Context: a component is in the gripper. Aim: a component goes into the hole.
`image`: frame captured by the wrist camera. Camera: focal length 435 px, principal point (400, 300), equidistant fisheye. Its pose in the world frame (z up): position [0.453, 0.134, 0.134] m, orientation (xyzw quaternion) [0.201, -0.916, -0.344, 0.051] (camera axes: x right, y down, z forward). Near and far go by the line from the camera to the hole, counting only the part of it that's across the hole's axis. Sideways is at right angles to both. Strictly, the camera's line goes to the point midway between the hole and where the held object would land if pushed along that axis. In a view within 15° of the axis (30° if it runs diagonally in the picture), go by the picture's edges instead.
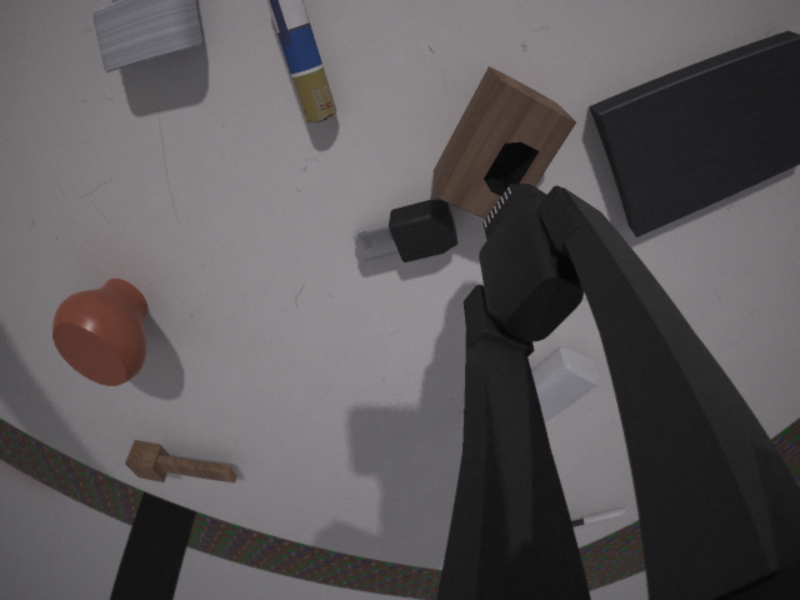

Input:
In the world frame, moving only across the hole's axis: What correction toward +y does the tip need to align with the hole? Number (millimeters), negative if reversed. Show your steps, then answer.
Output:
Move to the right ≈ 3.6 mm, along [-0.64, -0.77, 0.00]
Move further from the camera ≈ -0.6 mm, along [-0.77, 0.64, 0.00]
y: 3.6 × -0.77 + -0.6 × 0.64 = -3.2 mm
So: -3.2
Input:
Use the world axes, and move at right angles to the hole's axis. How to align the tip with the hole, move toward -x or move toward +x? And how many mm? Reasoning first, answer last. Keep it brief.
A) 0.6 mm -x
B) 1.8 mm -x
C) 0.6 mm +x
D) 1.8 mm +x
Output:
Move to the right ≈ 3.6 mm, along [-0.64, -0.77, 0.00]
Move further from the camera ≈ -0.6 mm, along [-0.77, 0.64, 0.00]
x: 3.6 × -0.64 + -0.6 × -0.77 = -1.8 mm
So: B
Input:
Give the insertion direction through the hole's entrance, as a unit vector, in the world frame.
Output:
[0.00, 0.00, -1.00]
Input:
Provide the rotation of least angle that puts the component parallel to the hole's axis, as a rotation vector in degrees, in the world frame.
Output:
[0, 0, 0]
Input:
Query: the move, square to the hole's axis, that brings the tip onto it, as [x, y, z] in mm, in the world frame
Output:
[-1.8, -3.2, 0.0]
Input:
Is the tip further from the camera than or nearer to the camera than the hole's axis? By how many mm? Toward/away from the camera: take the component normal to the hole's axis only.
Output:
further, 0.6 mm
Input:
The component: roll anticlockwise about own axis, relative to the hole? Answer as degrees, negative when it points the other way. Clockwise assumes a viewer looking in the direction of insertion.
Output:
-4
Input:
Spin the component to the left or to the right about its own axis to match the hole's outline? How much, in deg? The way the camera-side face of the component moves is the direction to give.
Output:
left, 4°
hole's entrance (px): (509, 168)
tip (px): (512, 212)
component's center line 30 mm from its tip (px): (536, 285)
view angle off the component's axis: 31°
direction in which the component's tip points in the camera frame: [0.04, -0.65, 0.76]
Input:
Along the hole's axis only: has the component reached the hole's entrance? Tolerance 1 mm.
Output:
no
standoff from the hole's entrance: 23.6 mm
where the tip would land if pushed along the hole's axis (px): (498, 174)
